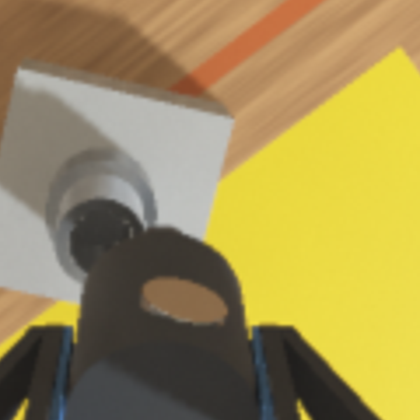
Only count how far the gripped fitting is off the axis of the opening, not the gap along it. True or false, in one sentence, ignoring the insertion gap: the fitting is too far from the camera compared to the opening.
True, it is too far from the camera.

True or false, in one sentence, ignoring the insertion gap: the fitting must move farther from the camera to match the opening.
False, it must not move farther from the camera.

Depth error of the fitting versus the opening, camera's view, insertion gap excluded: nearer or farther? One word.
farther

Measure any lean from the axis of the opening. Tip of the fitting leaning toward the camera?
Yes

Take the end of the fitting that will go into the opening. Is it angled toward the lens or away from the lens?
Toward the lens

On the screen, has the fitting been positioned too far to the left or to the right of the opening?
It has been positioned too far to the right.

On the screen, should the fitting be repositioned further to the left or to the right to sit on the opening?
It should be repositioned further to the left.

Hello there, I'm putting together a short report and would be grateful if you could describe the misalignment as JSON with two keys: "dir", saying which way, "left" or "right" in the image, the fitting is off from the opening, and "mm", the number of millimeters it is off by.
{"dir": "right", "mm": 8}

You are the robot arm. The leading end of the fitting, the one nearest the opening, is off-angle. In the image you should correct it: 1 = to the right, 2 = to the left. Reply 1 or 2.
2
